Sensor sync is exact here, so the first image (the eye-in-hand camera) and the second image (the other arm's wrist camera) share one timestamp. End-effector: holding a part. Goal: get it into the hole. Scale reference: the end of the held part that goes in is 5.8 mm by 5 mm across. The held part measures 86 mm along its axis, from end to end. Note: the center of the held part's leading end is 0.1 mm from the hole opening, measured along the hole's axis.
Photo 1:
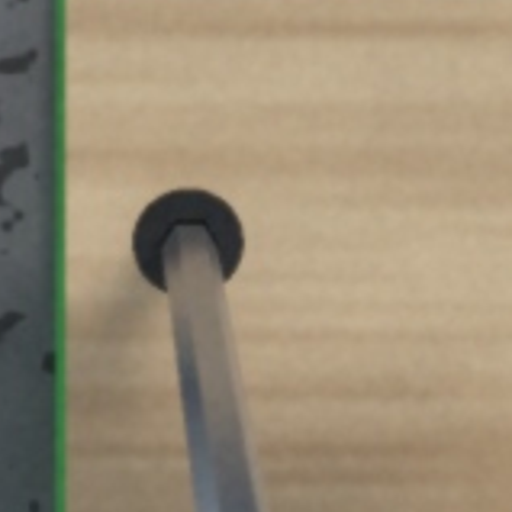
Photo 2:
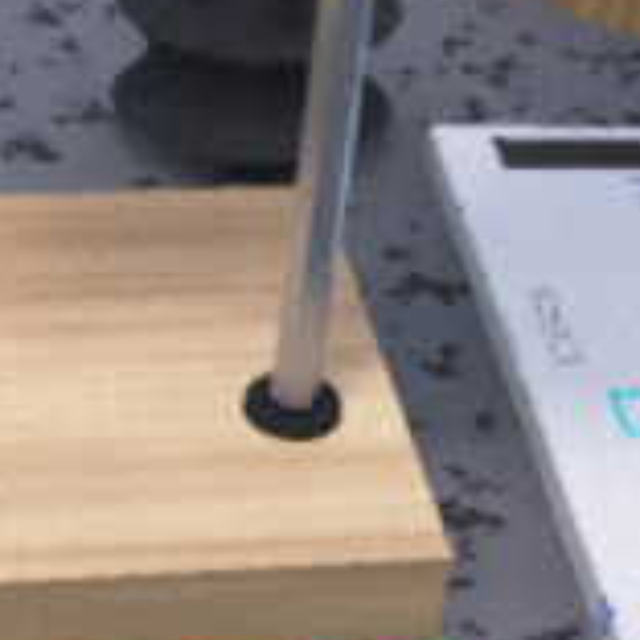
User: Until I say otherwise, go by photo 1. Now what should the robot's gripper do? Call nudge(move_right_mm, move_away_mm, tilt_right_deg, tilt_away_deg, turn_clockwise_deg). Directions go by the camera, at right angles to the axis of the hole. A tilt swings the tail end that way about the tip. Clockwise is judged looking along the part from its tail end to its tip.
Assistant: nudge(0.0, 0.0, 0, 0, 0)
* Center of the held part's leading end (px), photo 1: (188, 246)
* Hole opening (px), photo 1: (188, 246)
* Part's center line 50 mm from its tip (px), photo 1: (224, 459)
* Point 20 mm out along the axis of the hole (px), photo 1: (200, 318)
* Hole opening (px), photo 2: (293, 398)
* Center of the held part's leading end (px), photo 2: (293, 397)
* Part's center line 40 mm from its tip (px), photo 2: (333, 96)
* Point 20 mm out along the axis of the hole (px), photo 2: (312, 255)
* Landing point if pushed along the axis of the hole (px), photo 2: (293, 398)
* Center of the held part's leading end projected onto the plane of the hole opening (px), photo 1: (188, 246)

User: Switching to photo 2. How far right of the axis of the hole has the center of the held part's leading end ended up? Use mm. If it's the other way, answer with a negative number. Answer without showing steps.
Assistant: 0.0
